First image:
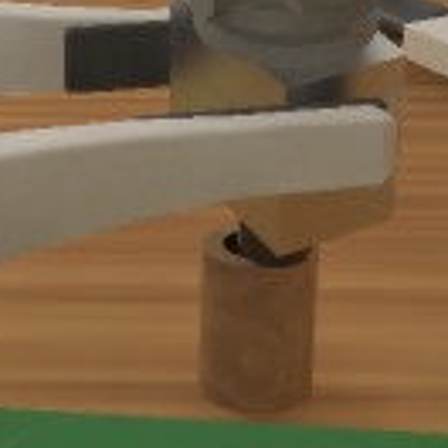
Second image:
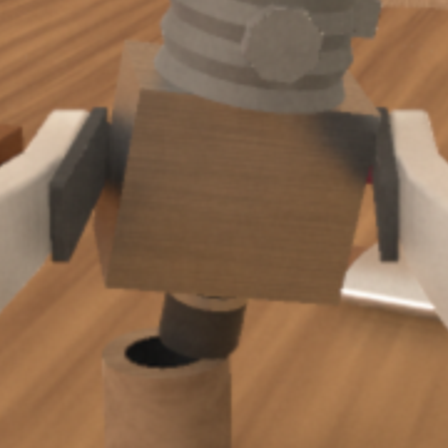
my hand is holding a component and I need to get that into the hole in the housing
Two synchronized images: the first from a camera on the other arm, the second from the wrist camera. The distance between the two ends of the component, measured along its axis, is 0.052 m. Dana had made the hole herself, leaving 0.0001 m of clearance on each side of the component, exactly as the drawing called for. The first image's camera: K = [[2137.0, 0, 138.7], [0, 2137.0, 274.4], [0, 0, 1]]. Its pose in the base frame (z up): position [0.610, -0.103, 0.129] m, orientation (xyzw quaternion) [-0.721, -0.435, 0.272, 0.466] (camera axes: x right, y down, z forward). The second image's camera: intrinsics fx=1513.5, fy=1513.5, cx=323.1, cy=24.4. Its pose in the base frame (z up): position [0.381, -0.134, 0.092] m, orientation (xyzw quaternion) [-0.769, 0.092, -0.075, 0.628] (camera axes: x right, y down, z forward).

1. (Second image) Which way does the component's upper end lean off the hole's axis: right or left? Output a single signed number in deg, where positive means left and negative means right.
-11

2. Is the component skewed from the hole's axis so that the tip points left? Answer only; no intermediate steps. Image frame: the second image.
Yes

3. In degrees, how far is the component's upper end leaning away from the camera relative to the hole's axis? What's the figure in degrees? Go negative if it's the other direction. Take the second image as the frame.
-5

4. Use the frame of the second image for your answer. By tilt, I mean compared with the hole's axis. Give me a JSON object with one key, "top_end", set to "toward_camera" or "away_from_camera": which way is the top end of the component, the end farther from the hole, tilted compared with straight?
{"top_end": "toward_camera"}
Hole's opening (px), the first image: (260, 243)
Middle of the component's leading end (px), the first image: (275, 246)
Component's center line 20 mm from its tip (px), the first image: (281, 110)
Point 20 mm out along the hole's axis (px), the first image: (266, 93)
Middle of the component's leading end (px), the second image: (198, 339)
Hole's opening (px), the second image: (166, 351)
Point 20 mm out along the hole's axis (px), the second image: (162, 184)
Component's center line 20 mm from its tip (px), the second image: (229, 180)
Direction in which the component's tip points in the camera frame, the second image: [-0.20, 0.94, 0.26]
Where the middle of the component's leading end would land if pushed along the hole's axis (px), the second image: (198, 348)
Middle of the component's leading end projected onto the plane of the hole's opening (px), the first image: (275, 254)
